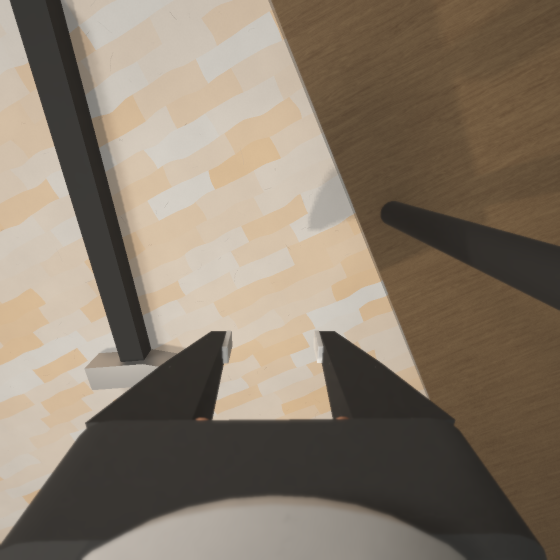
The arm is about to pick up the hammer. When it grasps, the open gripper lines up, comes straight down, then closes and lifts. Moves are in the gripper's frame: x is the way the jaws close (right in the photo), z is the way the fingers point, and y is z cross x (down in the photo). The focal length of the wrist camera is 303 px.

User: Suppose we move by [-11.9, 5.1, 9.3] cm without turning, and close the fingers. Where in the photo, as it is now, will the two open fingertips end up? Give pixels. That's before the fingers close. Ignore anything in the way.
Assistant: [100, 332] and [148, 332]

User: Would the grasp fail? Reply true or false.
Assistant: false

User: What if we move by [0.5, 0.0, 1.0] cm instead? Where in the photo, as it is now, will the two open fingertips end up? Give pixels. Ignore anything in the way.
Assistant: [245, 327] and [321, 327]

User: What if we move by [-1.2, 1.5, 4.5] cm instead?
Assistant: [223, 320] and [284, 320]

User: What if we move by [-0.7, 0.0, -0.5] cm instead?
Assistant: [214, 344] and [299, 343]

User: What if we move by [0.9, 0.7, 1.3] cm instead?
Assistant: [254, 335] and [327, 335]

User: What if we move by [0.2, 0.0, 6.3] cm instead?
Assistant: [246, 287] and [304, 288]

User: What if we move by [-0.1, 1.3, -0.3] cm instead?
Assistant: [231, 365] and [311, 365]

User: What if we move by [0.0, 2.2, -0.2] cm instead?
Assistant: [233, 378] and [311, 378]
